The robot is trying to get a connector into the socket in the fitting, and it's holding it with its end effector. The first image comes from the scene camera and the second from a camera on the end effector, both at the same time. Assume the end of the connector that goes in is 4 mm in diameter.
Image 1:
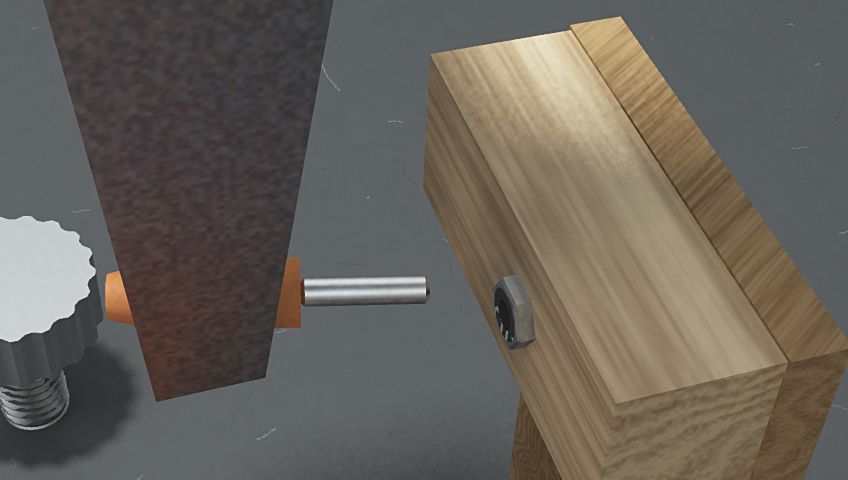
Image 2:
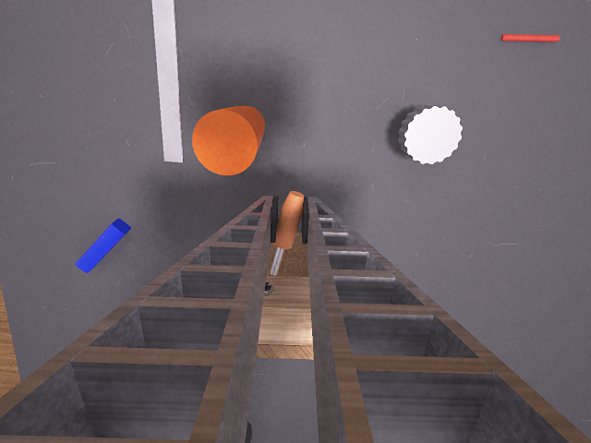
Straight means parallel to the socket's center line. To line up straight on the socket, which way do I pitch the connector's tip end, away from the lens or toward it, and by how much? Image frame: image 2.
Toward the lens, 2°

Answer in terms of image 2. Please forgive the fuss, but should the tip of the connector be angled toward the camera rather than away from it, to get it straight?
Yes

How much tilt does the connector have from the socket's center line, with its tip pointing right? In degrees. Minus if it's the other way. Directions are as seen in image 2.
-13

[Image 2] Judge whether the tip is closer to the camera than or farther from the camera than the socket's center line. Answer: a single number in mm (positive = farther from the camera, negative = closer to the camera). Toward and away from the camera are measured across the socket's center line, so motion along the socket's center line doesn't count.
-3.2

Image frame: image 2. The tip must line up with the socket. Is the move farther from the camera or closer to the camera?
farther
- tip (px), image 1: [428, 289]
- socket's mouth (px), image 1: [504, 314]
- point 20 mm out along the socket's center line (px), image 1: [368, 344]
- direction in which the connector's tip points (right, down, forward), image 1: [0.99, -0.02, 0.10]
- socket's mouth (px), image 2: [263, 286]
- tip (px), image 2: [273, 274]
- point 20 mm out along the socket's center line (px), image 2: [263, 253]
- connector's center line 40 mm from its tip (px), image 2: [294, 202]
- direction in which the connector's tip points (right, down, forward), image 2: [-0.27, 0.88, 0.40]
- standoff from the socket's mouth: 9.7 mm
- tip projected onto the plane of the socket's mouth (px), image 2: [272, 290]
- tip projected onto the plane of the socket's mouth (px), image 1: [493, 275]
